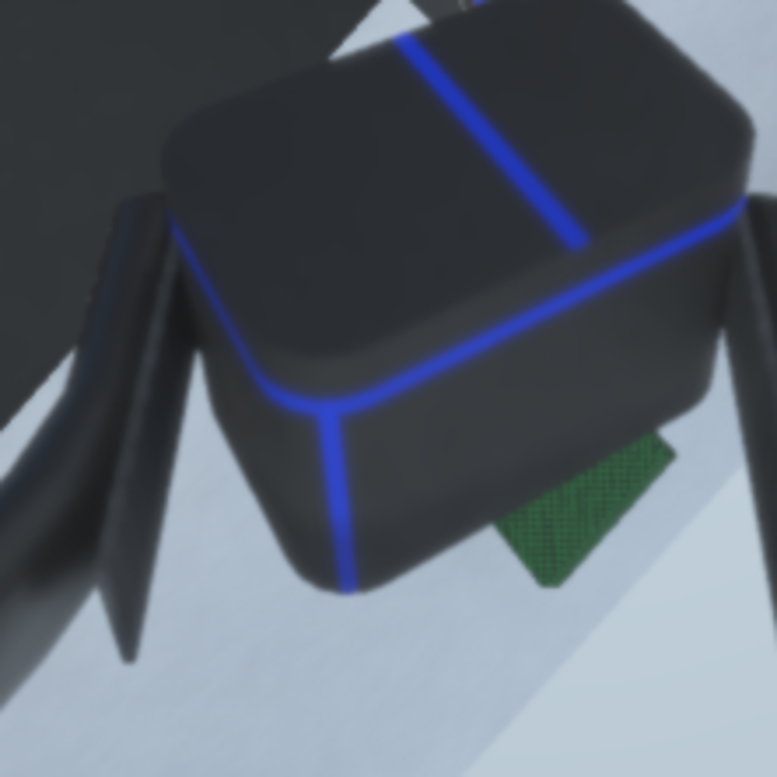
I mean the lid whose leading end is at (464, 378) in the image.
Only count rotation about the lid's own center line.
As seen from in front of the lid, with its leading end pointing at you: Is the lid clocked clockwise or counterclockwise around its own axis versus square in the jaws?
Clockwise
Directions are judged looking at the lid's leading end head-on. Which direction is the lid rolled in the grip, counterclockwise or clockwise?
Clockwise
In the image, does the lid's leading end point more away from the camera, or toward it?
Away
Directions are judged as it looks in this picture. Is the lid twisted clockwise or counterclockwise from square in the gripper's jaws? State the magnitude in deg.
31 degrees counterclockwise
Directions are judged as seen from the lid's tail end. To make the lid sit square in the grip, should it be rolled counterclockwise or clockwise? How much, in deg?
31 degrees clockwise
